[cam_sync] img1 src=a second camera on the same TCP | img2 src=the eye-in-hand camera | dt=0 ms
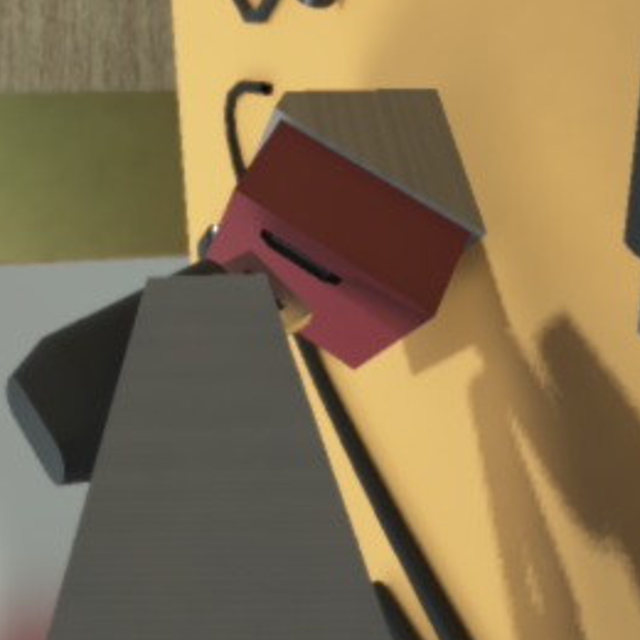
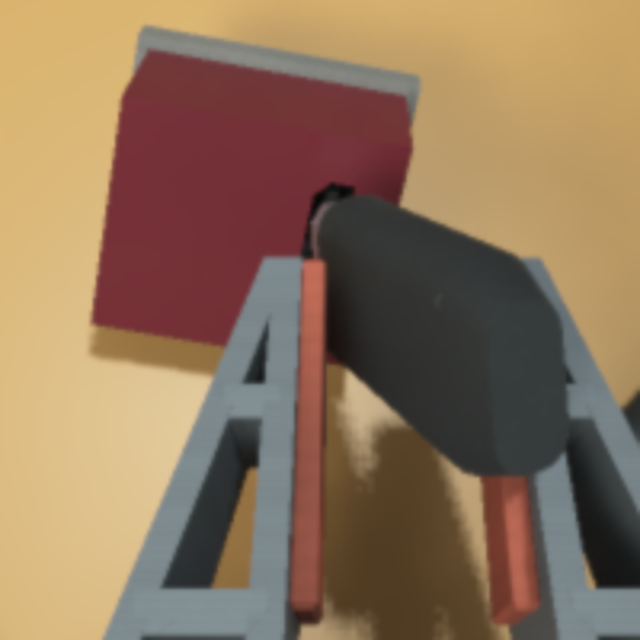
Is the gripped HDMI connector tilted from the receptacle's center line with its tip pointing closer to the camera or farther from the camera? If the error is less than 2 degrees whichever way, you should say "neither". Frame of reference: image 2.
farther

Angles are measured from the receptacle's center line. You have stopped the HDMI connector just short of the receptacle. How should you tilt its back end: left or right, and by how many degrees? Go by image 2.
Left, 22°

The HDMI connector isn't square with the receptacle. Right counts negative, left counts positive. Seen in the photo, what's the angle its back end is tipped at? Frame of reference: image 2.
-22°

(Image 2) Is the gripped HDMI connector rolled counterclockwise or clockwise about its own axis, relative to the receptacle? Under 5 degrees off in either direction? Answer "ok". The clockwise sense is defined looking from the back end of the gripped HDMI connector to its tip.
counterclockwise

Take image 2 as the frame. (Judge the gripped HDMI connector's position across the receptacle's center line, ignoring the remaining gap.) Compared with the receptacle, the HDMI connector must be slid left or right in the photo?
Left

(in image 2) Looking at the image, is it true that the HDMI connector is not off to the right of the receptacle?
No
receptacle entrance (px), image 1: (298, 258)
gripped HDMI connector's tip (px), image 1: (277, 288)
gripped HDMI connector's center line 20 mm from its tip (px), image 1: (183, 343)
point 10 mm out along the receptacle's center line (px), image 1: (269, 309)
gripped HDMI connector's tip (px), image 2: (329, 259)
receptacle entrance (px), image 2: (325, 232)
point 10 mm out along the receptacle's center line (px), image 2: (323, 278)
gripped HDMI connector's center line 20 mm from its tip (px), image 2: (399, 303)
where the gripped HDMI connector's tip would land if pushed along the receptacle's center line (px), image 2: (330, 229)
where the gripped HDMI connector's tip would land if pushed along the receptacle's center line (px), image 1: (296, 255)
